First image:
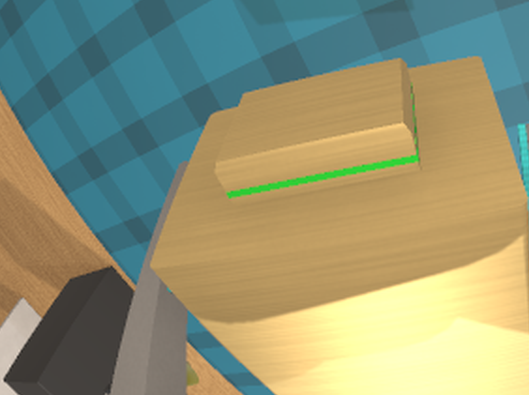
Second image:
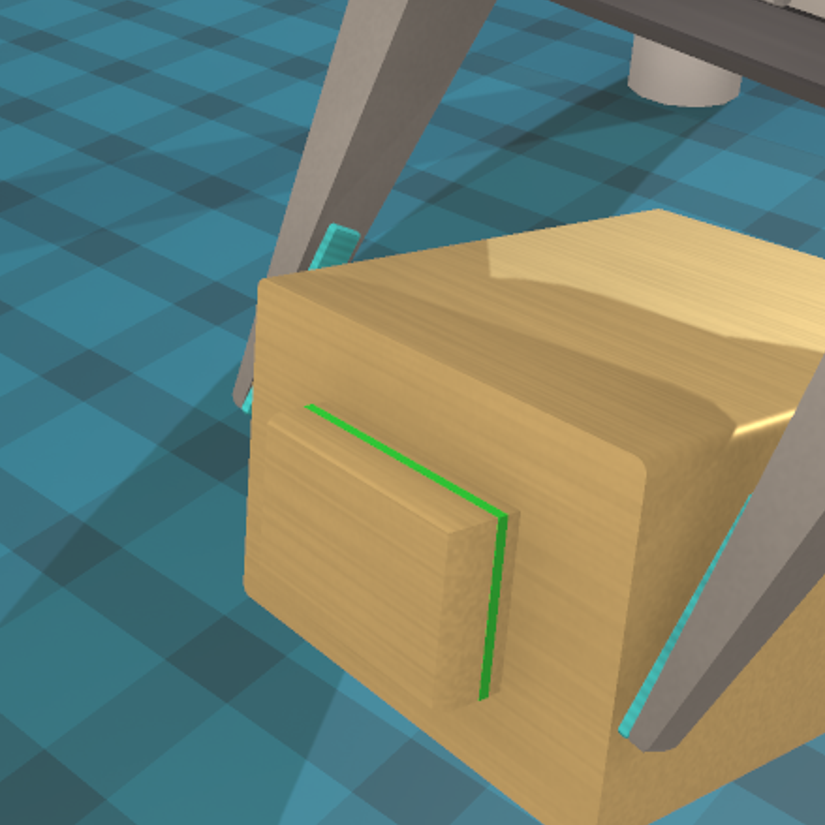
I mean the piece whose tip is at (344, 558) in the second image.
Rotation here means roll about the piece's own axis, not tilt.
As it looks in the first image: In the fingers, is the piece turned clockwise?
No
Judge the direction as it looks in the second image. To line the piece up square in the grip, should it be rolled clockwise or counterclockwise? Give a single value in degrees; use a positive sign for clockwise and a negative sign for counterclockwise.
8.3
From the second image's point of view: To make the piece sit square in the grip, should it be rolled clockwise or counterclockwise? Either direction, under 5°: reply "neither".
Clockwise
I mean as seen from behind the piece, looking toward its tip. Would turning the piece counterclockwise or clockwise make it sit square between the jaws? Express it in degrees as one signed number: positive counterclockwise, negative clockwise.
8.3
